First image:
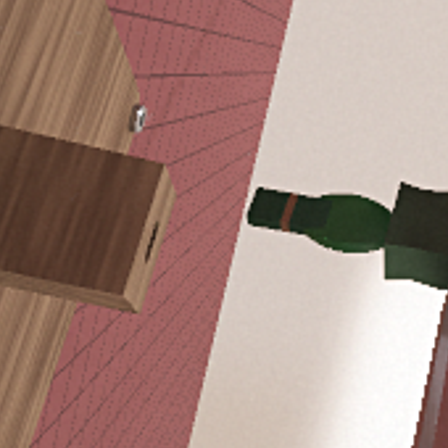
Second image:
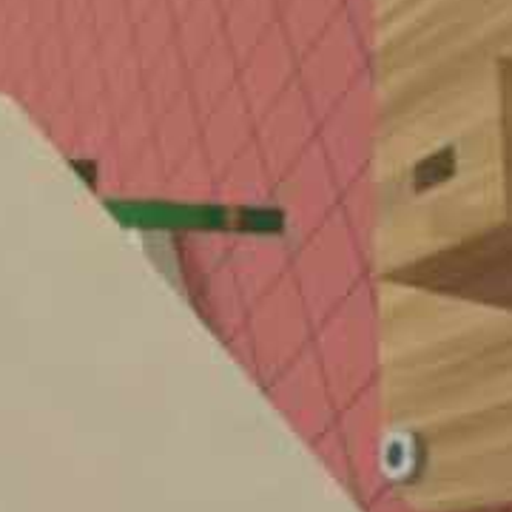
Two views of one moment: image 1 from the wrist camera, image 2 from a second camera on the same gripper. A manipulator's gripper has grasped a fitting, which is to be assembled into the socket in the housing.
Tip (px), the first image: [252, 205]
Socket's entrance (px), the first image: [151, 241]
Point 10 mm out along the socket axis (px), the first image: [234, 259]
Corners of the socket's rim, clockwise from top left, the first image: [156, 218], [159, 224], [147, 264], [143, 259]
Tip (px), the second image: [268, 220]
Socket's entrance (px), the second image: [433, 170]
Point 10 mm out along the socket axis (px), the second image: [319, 141]
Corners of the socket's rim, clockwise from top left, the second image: [412, 164], [453, 142], [455, 176], [413, 197]
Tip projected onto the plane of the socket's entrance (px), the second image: [389, 249]
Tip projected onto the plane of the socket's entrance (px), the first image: [161, 184]

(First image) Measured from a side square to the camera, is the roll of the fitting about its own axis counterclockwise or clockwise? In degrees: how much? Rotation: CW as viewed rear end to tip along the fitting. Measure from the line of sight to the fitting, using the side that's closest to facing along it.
Hard to tell from this view: probably between 62° clockwise and 29° clockwise. A closer look or another angle would help.

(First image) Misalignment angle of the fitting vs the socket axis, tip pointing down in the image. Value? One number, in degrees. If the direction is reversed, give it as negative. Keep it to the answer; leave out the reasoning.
3

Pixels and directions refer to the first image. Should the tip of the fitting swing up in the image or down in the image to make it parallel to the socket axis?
Up

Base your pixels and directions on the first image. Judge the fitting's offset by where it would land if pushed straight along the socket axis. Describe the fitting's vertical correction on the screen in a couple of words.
Move it down

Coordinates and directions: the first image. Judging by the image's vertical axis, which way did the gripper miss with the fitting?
Up

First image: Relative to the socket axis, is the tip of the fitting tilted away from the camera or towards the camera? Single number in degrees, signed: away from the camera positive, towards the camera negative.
10

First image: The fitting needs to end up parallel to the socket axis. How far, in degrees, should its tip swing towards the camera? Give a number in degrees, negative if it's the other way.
10

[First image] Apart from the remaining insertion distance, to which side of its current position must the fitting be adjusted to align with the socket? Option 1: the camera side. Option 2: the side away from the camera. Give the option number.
2

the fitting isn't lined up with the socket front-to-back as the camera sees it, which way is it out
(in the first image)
forward, toward the camera

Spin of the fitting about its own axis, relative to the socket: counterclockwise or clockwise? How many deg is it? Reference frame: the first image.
Clockwise, 19°
